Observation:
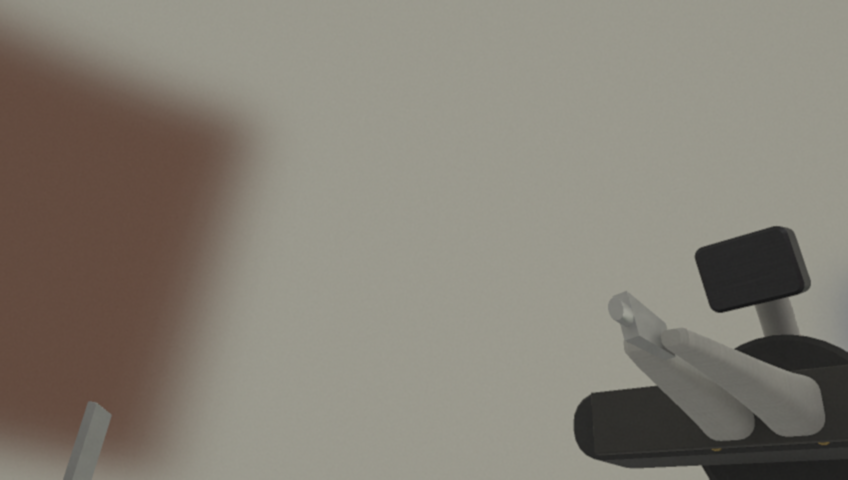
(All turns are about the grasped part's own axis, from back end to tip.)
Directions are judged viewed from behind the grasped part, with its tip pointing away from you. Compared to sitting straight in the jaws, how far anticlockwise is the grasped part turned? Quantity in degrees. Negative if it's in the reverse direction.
-10
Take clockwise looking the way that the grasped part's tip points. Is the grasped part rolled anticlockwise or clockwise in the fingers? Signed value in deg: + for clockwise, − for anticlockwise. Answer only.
10
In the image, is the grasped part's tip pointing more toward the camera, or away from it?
toward
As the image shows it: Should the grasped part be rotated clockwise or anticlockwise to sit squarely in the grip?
clockwise
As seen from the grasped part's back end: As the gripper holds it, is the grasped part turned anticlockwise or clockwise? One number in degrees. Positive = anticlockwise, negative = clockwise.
-10
